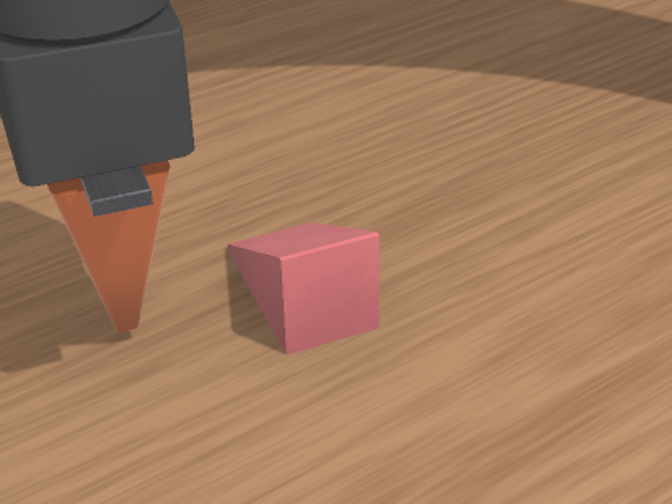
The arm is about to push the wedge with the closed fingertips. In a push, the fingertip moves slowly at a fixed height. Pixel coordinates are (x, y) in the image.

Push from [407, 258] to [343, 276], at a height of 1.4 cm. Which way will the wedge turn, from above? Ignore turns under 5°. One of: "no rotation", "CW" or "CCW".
CW
